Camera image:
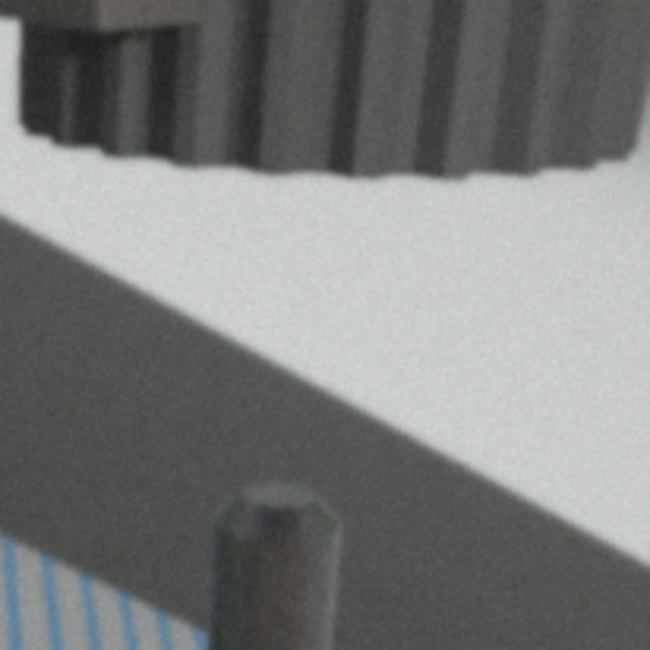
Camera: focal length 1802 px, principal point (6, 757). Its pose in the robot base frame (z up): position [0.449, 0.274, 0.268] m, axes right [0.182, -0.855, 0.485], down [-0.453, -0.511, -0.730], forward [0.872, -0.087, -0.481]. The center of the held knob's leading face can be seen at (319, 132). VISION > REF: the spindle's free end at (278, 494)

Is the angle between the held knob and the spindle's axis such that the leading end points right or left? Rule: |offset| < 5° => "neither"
neither

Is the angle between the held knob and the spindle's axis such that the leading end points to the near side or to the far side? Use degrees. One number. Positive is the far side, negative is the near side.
-1

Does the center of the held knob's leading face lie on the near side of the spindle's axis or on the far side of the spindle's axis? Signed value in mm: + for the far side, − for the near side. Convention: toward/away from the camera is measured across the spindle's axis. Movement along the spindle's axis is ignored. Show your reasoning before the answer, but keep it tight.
Leading end at (319, 132), spindle at (278, 494)
Gap along the axis ≈ 22.7 mm
Pushed straight on, it lands at (291, 507)
Its miss has a component of 12.3 px to the near side
Scale that way ≈ 5.2 px/mm
Offset = 12.3 / 5.2 = 2.4 mm
Answer: -2.4

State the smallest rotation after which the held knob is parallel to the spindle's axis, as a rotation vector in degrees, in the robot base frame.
[-1, -1, 1]

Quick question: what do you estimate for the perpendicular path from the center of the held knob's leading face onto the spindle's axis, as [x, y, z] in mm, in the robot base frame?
[2.3, 0.8, -0.4]

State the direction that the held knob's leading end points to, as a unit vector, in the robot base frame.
[-0.02, -0.48, -0.88]

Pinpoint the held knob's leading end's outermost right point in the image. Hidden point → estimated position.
(608, 144)

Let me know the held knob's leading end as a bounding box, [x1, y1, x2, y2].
[42, 98, 609, 176]

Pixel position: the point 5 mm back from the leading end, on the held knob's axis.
(328, 38)

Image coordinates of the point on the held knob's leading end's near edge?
(318, 174)

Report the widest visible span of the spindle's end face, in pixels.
73

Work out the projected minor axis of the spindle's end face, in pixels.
24

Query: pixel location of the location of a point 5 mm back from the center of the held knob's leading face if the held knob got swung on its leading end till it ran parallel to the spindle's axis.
(327, 39)
